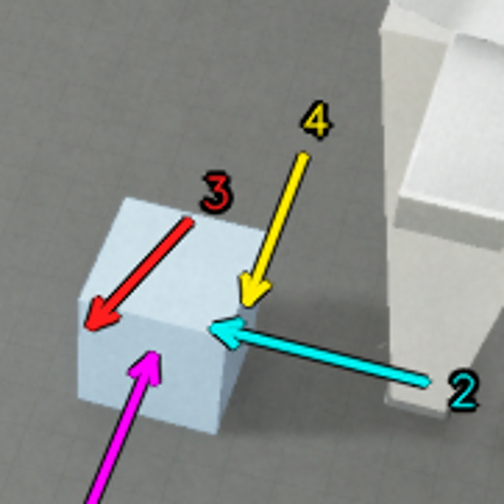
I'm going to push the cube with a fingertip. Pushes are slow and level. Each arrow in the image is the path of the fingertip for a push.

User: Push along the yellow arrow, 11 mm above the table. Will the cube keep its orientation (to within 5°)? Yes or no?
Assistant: No
